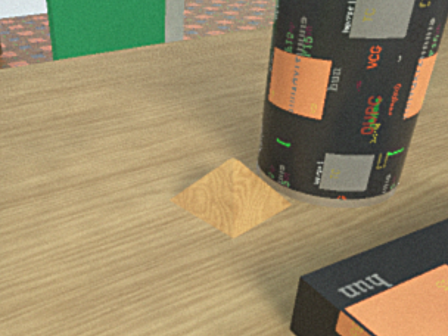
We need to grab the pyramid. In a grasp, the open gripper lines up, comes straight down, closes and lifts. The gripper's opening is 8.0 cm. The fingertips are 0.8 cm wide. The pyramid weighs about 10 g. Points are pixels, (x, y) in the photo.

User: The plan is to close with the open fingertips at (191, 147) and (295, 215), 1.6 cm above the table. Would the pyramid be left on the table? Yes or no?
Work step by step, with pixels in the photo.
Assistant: Way in: clear.
The fingers overlap it by 0.9 cm from their tips.
They meet a corner or a slope.
That's too steep for friction to hold.
Answer: Yes
